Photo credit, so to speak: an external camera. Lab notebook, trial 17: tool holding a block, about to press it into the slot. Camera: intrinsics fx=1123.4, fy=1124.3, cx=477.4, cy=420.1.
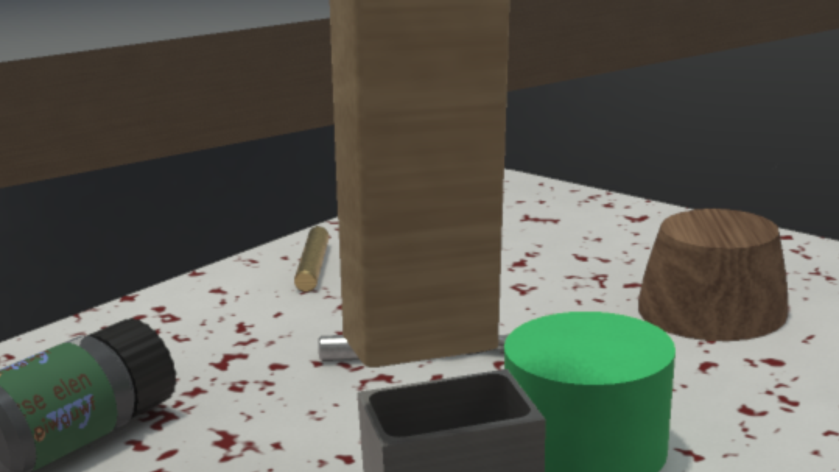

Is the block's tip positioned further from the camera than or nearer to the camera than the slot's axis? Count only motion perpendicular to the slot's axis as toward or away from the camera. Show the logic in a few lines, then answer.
Tip at [420, 340], slot at [448, 403]
Gap along the axis ≈ 13.7 mm
Pushed straight in, it lands at [423, 408]
Its miss has a component of 3.2 px nearer to the camera
Scale that way ≈ 2.57 px/mm
Offset = 3.2 / 2.57 = 1.2 mm
=> Nearer
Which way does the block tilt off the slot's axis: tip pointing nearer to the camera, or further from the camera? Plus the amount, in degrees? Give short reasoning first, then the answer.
If it were straight, the block would be seen about 65° from end-on
It's seen about 65° from end-on
Its top leans 65 - 65 = 0°
=> 0°
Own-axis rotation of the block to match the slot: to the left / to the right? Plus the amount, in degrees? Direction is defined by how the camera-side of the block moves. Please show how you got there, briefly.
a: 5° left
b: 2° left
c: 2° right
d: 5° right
Across its tip, its midline runs from [353, 350] to [484, 331]
Matched to the slot, that would run from [351, 348] to [486, 333]
So it's rolled about 5° to the right
=> a
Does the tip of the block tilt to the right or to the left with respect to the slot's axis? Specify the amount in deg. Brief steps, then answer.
Tip at [420, 340]
50 mm back along its center line: [419, 50]
If it were straight, that would be at [406, 51]
The difference has a component of 12.2 px to the right
At about 6.37 px/mm, that's 12.2 / 6.37 = 1.9 mm
Its top leans asin(1.9 / 50) = 2° that way, so its tip points to the left
=> Left, 2°
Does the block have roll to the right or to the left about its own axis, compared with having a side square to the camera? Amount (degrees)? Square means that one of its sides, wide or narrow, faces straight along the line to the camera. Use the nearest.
Right, 20°
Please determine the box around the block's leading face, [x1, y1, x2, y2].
[340, 314, 501, 369]
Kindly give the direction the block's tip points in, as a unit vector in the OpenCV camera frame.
[-0.02, 0.88, 0.48]
